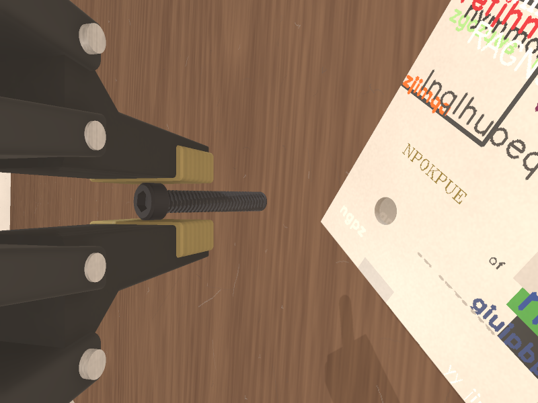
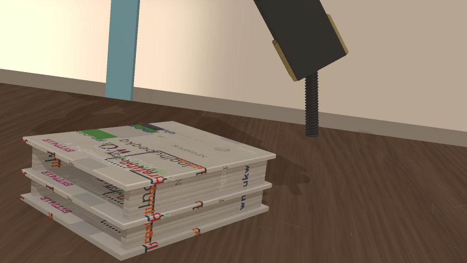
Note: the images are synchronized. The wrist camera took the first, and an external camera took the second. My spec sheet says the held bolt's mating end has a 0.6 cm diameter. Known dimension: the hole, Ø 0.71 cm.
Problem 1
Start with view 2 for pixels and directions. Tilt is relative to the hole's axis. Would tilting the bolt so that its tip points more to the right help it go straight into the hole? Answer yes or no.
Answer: no
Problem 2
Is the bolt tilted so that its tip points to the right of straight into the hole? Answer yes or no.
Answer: yes
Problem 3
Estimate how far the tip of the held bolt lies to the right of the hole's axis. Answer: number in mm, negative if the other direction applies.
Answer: 38.3
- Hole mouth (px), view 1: [385, 211]
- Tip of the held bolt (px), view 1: [260, 201]
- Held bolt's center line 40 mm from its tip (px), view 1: [144, 201]
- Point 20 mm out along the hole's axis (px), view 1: [328, 212]
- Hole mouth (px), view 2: [222, 149]
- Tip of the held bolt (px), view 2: [312, 135]
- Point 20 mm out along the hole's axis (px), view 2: [227, 105]
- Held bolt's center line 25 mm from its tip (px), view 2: [311, 78]
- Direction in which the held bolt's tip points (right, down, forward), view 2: [0.04, 0.98, 0.22]
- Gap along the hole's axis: 11.5 mm
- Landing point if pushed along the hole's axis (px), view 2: [308, 161]
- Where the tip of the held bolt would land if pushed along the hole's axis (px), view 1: [289, 201]
